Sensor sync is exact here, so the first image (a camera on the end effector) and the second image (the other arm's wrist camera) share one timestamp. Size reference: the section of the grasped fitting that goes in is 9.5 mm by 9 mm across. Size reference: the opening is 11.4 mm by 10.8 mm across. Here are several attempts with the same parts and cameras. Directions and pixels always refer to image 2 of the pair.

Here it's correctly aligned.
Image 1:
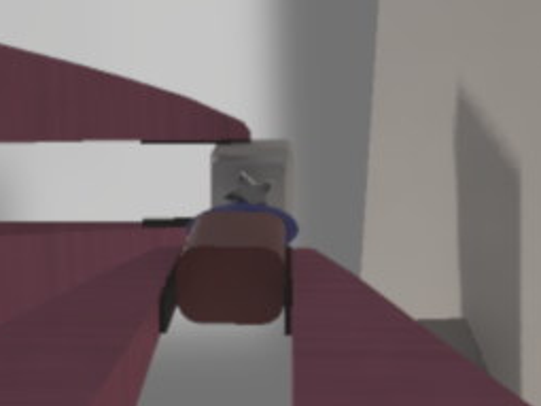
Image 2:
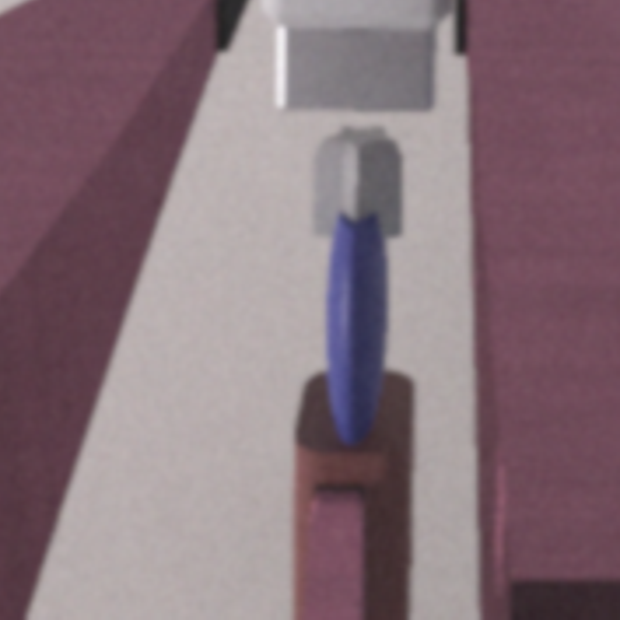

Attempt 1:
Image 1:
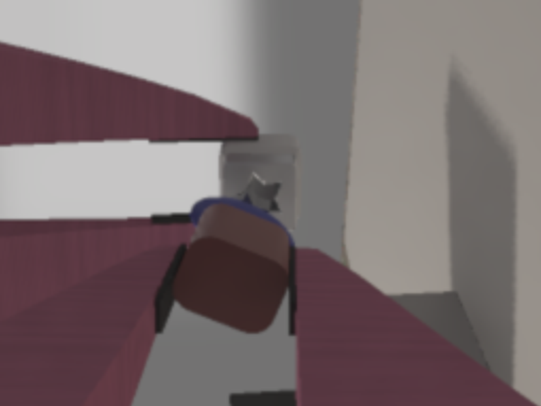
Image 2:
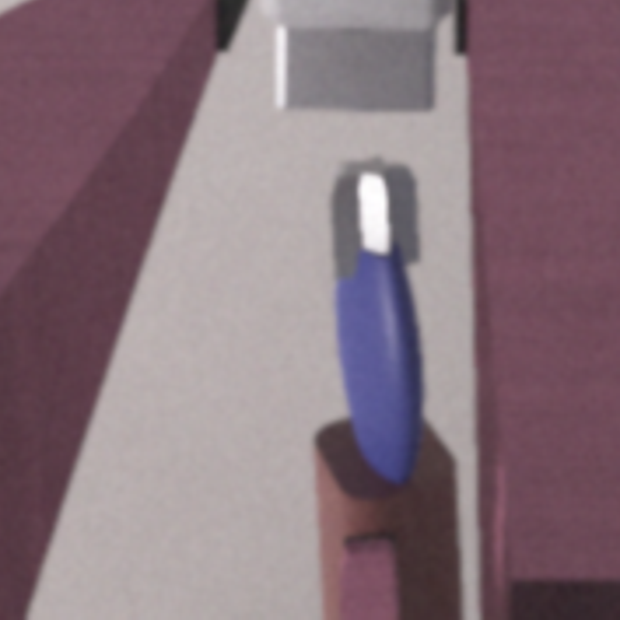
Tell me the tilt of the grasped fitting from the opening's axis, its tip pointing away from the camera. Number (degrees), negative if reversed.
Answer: 2.3
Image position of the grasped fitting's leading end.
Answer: (368,167)
